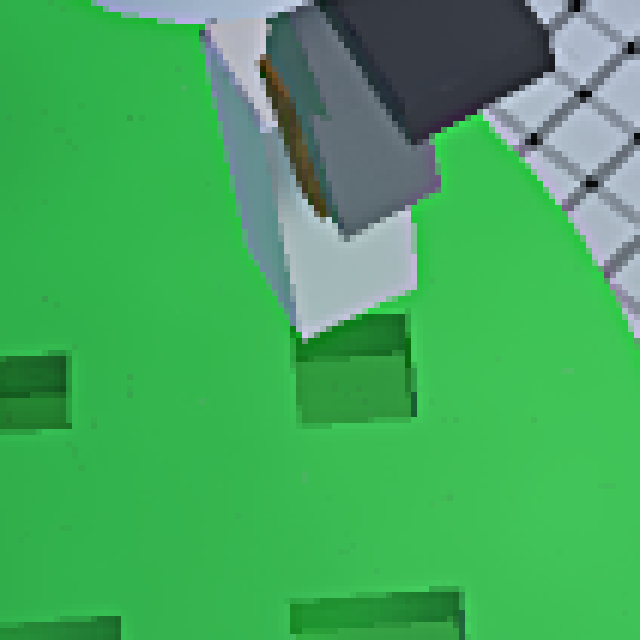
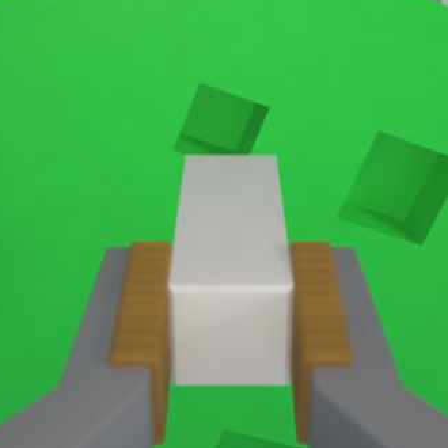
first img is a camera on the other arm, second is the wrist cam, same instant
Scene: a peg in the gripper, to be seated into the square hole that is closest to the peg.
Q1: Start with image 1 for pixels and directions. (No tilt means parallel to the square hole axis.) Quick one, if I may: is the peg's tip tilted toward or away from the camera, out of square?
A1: Toward
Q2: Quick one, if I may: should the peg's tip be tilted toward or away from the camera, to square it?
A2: Away
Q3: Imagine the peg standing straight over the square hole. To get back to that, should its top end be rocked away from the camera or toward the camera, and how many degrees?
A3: Toward the camera, 5 degrees.
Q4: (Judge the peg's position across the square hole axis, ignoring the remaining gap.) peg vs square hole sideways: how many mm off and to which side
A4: 3.1 mm, left
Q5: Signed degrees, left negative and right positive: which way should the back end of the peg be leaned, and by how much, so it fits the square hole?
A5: +5°
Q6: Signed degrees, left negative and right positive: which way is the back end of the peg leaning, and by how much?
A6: -5°
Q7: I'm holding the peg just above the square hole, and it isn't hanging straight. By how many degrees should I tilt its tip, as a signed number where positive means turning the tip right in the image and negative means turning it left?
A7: -5°
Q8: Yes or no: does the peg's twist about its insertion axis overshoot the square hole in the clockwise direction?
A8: No
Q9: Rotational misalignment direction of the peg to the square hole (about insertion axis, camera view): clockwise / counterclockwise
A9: counterclockwise
